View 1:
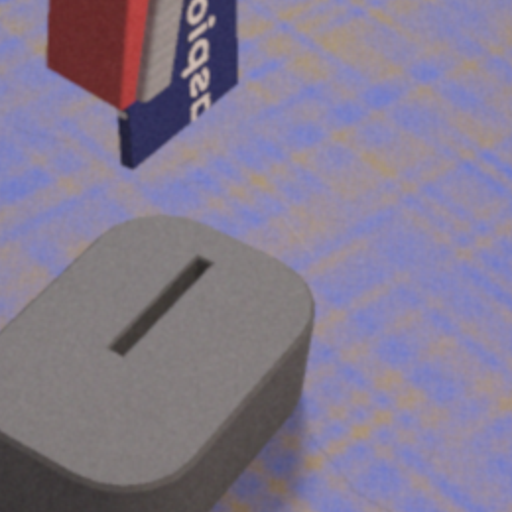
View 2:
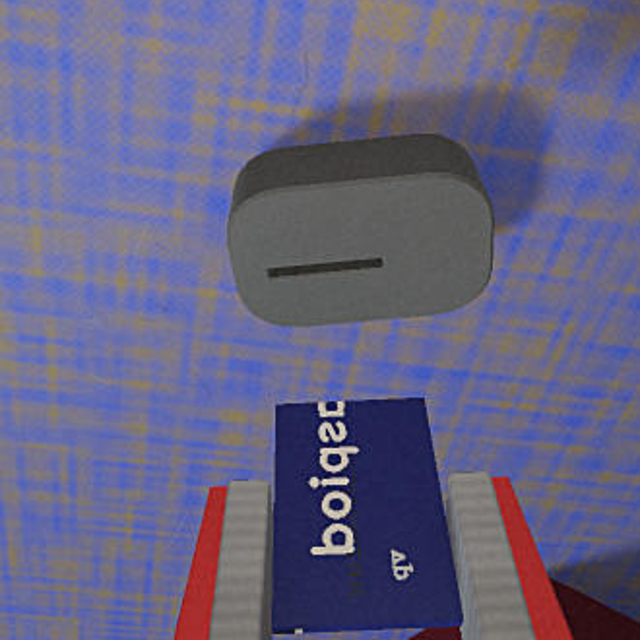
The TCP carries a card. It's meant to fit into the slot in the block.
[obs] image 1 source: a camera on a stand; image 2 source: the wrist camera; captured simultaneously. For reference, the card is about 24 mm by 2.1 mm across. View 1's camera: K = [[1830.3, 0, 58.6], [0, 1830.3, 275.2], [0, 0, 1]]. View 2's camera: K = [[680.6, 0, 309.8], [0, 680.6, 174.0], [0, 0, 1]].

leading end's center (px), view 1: (181, 124)
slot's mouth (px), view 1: (161, 304)
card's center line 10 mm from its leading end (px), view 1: (178, 62)
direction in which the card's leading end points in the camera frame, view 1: [0.08, 0.76, 0.64]
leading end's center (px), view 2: (350, 403)
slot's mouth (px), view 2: (326, 268)
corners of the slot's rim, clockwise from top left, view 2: (268, 269), (383, 258), (383, 268), (270, 278)
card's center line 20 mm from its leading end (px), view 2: (359, 529)
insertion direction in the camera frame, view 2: [-0.01, -0.51, 0.86]
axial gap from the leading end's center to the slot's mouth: 38.3 mm
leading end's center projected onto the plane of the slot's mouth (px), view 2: (339, 259)
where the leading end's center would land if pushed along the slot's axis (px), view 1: (163, 321)
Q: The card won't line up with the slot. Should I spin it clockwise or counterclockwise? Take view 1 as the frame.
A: Spin it 3.5° counterclockwise.
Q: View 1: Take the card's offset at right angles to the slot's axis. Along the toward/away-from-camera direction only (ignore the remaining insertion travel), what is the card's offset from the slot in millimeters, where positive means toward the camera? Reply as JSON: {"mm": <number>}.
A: {"mm": 3.7}
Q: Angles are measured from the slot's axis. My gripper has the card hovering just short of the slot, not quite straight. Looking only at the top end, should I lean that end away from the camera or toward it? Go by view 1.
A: Toward the camera.
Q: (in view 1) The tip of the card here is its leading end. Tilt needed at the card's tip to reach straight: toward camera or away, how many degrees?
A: Away, 3.7°
